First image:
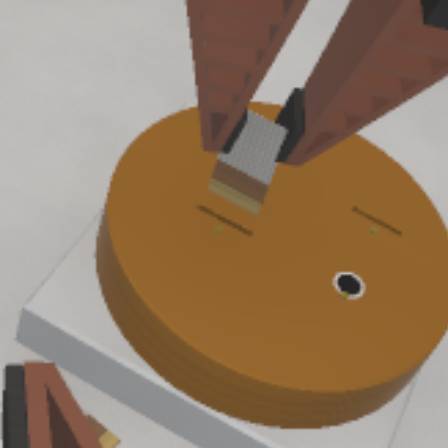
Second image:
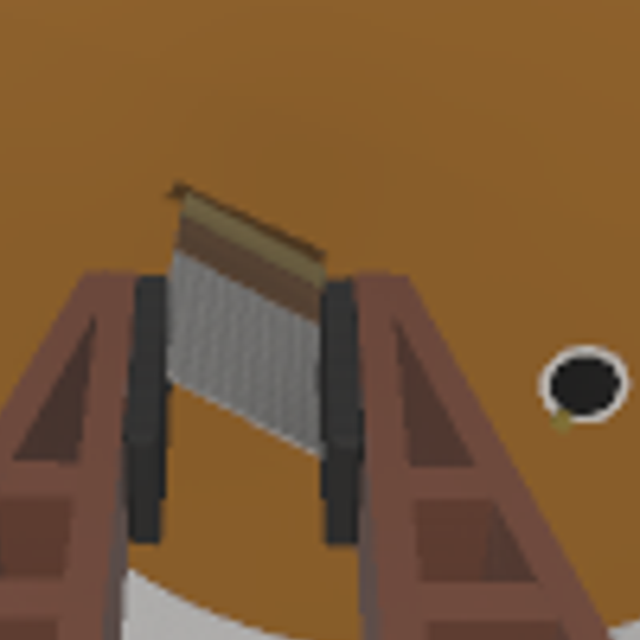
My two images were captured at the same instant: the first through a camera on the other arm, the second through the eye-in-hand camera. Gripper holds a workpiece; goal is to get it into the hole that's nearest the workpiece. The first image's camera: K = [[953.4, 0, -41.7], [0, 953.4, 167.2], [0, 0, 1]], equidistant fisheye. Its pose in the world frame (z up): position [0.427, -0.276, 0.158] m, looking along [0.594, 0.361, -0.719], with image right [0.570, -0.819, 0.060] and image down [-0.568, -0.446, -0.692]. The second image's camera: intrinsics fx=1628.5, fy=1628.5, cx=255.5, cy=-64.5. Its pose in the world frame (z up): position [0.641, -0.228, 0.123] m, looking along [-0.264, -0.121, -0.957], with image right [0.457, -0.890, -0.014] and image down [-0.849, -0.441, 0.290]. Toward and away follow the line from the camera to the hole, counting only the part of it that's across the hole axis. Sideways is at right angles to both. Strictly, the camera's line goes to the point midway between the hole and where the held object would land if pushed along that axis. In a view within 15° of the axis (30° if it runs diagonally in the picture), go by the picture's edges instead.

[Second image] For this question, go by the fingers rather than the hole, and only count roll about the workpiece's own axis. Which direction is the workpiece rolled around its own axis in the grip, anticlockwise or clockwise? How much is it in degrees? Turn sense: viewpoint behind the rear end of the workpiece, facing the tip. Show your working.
Across its tip, its midline runs from (185, 195) to (325, 270)
Square in the fingers, that would run from (175, 230) to (336, 235)
So it's rolled about 29° clockwise
Answer: 29 degrees clockwise
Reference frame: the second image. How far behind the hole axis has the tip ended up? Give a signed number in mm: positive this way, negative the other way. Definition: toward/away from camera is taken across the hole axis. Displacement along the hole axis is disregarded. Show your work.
The second image: tip at (255, 232), hole at (247, 226)
The first image: tip at (232, 201), hole at (225, 219)
Let g be the gap along the axis, d the offset away from the second image's camera, and s the offset to the right in the second image
s ≈ 0.7 mm
In the second image it looks 0.5 mm out along the axis: 0.45 g + 0.89 d - 0.01 s = 0.5
In the first image it looks 4.4 mm out along the axis: 0.7 g - 0.68 d + 0.21 s = 4.4
Solving: g = 4.4 mm, d = -1.7 mm
Answer: -1.7
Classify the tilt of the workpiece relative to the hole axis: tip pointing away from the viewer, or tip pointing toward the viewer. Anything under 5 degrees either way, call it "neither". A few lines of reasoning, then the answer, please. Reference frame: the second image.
If it were straight, the workpiece would be seen about 27° from end-on
It's seen about 27° from end-on
Its rear end leans 27 - 27 = 0°
Answer: neither
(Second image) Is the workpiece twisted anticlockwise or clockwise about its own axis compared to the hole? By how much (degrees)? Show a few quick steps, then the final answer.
Across its tip, its midline runs from (185, 195) to (325, 270)
Matched to the hole, that would run from (184, 198) to (327, 267)
So it's rolled about 2° clockwise
Answer: 2 degrees clockwise
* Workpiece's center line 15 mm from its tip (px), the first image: (248, 155)
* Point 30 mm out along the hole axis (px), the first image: (261, 126)
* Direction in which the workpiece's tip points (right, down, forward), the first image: [-0.04, 0.70, 0.71]
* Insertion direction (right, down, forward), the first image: [-0.06, 0.69, 0.72]
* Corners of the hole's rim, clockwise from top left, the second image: (176, 183), (326, 254), (317, 269), (167, 198)
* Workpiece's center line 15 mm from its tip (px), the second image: (247, 326)
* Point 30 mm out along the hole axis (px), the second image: (239, 432)
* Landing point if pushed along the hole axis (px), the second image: (256, 208)
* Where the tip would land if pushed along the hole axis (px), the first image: (227, 214)
